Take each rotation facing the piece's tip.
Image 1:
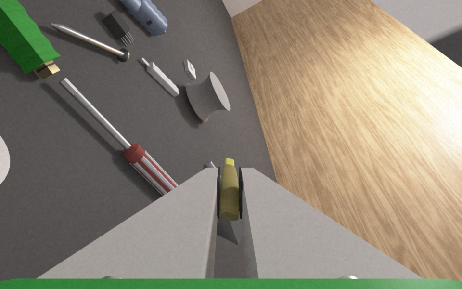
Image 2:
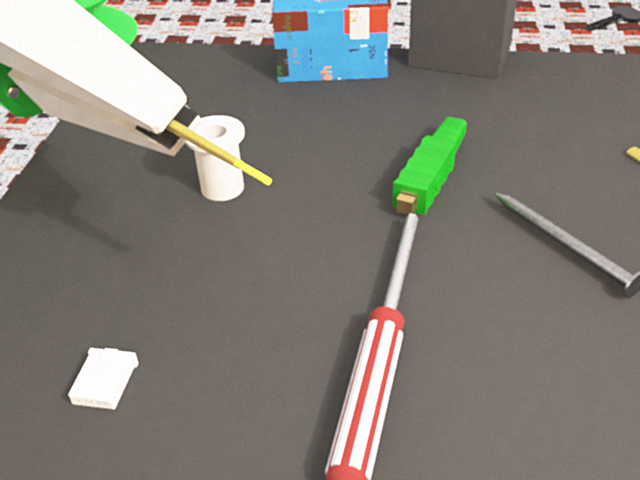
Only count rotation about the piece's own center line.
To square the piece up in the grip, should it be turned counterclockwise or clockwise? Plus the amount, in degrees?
clockwise, 15.5°
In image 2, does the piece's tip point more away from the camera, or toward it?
toward
